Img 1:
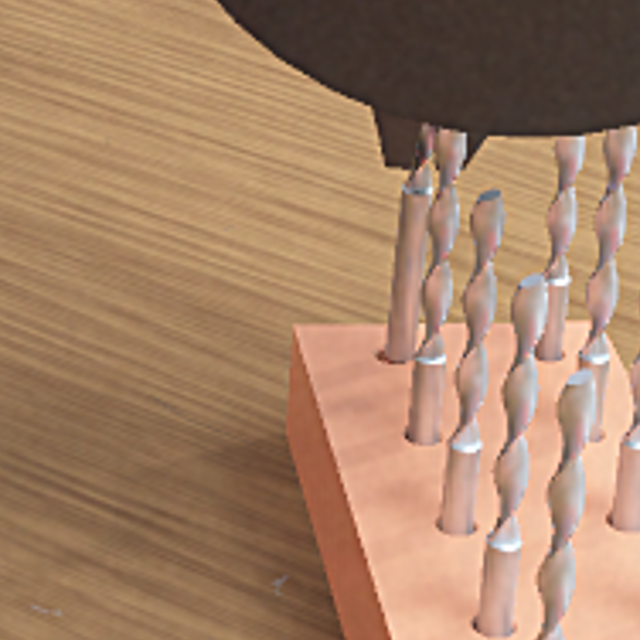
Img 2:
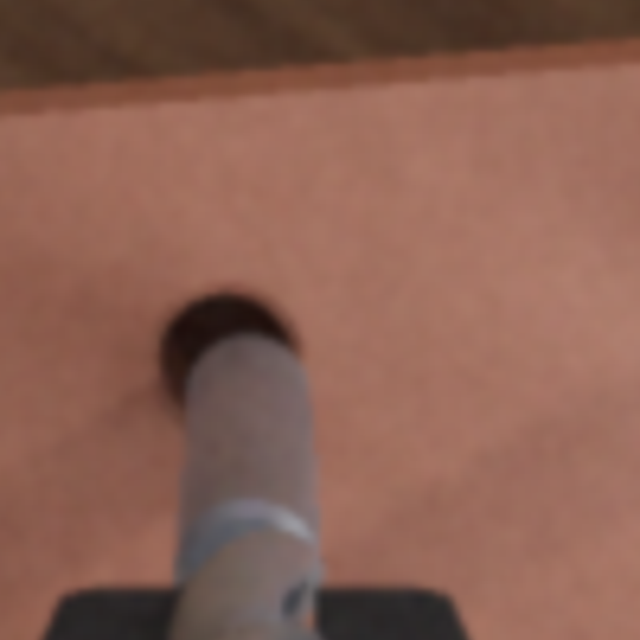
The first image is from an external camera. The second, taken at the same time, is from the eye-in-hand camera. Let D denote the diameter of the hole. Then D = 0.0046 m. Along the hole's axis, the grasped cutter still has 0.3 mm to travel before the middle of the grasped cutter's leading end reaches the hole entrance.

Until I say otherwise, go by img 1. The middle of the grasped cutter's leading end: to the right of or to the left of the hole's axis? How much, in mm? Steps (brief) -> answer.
Leading end at (399, 357), hole at (392, 354)
Gap along the axis ≈ 0.3 mm
Pushed straight in, it lands at (399, 358)
Its miss has a component of 7.0 px to the right
Scale that way ≈ 7.3 px/mm
Offset = 7.0 / 7.3 = 1.0 mm
So: 1.0 mm right
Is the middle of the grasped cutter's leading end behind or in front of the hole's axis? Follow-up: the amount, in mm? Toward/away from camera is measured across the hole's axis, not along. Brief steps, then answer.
Leading end at (399, 357), hole at (392, 354)
Gap along the axis ≈ 0.3 mm
Pushed straight in, it lands at (399, 358)
Its miss has a component of 3.5 px toward the viewer
Scale that way ≈ 3.48 px/mm
Offset = 3.5 / 3.48 = 1.0 mm
So: 1.0 mm in front
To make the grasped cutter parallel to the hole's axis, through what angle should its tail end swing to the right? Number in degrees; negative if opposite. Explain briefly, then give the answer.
Leading end at (399, 357)
30 mm back along its center line: (419, 166)
If it were straight, that would be at (417, 159)
The difference has a component of 3.4 px to the right
At about 7.57 px/mm, that's 3.4 / 7.57 = 0.4 mm
Its tail end leans asin(0.4 / 30) = 1° that way, so its leading end points to the left
So: -1
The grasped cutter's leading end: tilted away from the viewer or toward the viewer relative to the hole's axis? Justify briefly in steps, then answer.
Leading end at (399, 357)
30 mm back along its center line: (419, 166)
If it were straight, that would be at (417, 159)
The difference has a component of 6.3 px toward the viewer
At about 3.12 px/mm, that's 6.3 / 3.12 = 2.0 mm
Its tail end leans asin(2.0 / 30) = 4° that way, so its leading end points away from the viewer
So: away
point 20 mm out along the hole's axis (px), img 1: (404, 224)
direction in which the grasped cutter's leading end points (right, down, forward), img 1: [-0.05, 0.89, 0.46]
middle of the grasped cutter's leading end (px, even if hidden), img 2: (249, 394)
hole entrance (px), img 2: (225, 360)
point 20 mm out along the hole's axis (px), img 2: (217, 436)
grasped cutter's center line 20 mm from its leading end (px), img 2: (248, 521)
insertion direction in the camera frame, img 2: [0.01, -0.09, 1.00]
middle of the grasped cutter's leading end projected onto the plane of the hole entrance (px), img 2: (249, 394)
